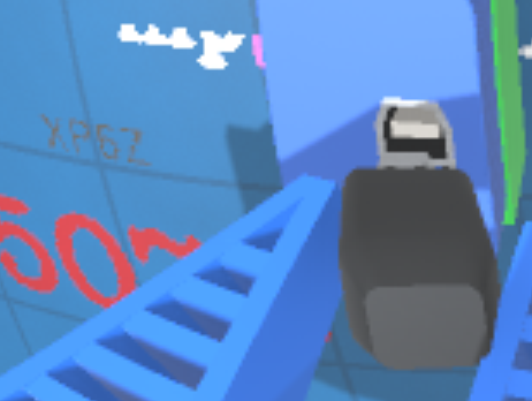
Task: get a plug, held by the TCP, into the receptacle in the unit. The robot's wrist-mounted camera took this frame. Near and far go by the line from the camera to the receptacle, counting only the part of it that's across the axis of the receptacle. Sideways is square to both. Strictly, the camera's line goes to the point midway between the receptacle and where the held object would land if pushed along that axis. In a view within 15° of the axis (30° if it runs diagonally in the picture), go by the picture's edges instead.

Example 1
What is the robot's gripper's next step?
Swing the plug's rear end 10° left and 12° farther from the camera, pivoting on its tip. Shift the plug 1.5 mm left and 1.9 mm closer to the camera. Then guide it straight in.
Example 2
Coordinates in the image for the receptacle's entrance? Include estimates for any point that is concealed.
[413, 132]
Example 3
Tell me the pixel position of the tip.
[406, 178]
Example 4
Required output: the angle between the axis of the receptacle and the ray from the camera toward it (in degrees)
29
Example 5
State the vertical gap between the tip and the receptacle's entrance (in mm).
8.8
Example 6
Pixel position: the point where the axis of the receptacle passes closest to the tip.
[400, 161]
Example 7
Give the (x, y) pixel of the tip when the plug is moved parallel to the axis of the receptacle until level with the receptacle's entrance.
[419, 149]
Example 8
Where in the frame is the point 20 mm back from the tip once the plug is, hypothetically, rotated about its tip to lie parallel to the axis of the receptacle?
[371, 264]
